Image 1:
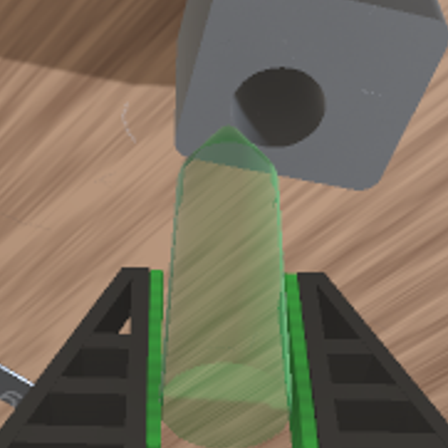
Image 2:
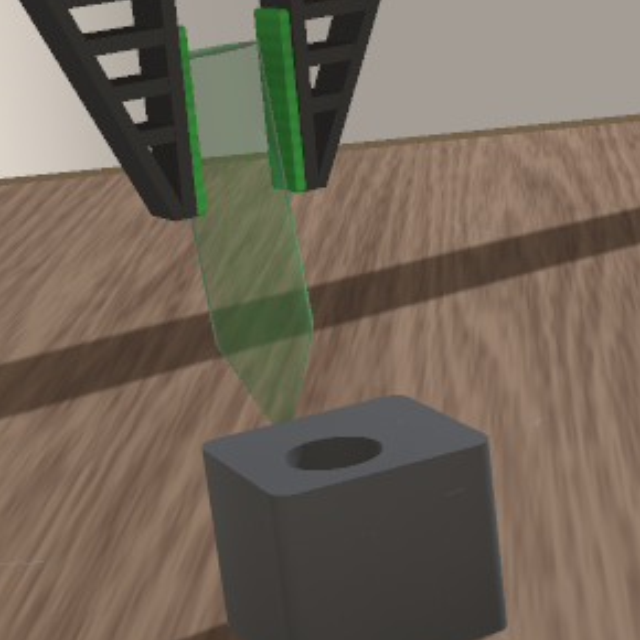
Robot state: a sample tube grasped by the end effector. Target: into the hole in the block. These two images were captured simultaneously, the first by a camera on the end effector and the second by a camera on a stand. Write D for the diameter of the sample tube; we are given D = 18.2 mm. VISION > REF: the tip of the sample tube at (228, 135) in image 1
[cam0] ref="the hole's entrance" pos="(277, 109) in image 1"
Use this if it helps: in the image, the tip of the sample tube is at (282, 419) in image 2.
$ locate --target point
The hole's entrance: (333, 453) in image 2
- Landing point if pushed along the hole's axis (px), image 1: (226, 107)
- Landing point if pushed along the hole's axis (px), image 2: (288, 468)
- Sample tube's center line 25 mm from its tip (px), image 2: (255, 289)
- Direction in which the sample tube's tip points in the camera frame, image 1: [0.05, -0.68, 0.73]
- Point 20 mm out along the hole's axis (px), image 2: (320, 352)

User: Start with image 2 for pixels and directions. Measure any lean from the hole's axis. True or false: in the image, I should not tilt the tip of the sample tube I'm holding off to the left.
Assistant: False

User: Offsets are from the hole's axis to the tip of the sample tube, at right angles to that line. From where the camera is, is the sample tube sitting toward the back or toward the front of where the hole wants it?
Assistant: front

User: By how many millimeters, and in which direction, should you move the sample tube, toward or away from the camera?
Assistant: 5.4 mm away from the camera
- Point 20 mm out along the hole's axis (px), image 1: (284, 171)
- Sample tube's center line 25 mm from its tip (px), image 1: (227, 214)

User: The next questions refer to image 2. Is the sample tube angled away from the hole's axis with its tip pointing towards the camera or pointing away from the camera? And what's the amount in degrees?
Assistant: 1.8° towards

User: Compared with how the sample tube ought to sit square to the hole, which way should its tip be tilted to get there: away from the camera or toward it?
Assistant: Away from the camera
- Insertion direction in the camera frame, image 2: [0.11, 0.95, 0.30]

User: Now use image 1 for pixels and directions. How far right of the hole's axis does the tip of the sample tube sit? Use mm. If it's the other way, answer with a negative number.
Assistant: -10.1
